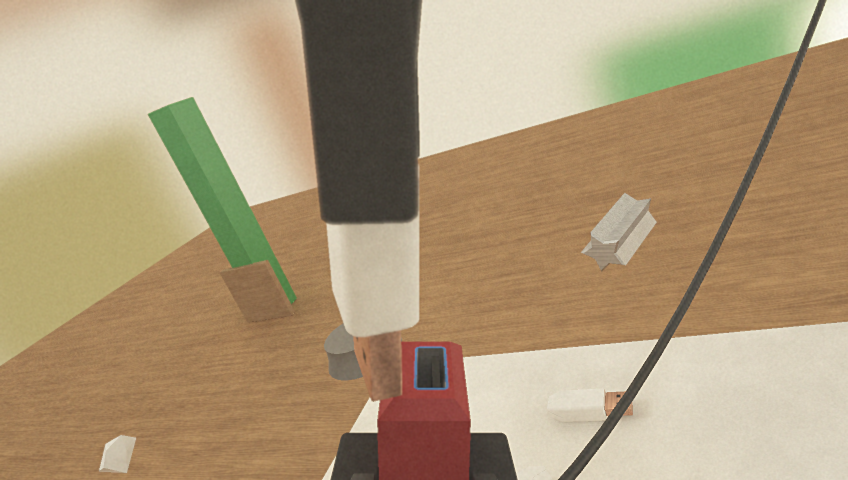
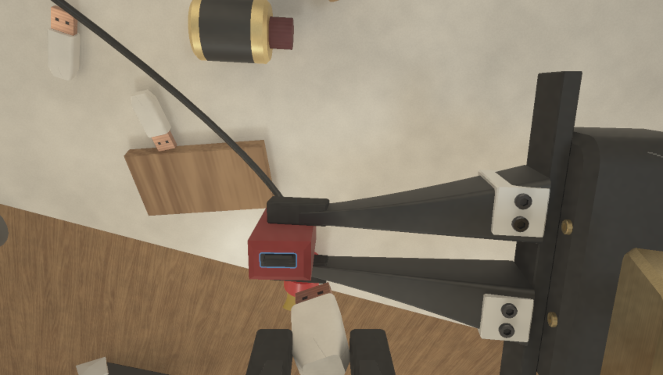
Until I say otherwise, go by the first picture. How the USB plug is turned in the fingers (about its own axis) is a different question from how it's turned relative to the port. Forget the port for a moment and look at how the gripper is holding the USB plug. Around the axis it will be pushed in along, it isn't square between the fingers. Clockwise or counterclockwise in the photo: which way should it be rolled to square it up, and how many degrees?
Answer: clockwise, 18 degrees
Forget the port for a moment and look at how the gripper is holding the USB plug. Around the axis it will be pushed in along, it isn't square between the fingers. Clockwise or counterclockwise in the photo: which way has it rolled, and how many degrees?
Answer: counterclockwise, 18 degrees
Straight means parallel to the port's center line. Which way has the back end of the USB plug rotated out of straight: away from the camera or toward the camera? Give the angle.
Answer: Toward the camera, 6°
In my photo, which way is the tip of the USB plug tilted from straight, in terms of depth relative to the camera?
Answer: Away from the camera
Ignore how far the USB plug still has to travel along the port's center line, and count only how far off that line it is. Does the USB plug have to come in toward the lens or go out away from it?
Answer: out
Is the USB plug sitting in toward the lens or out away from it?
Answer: in
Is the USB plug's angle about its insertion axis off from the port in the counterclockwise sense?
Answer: Yes.
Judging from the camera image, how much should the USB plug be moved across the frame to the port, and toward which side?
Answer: 8.8 mm toward the right
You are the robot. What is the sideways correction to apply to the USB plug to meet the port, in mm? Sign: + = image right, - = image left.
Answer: +8.8 mm
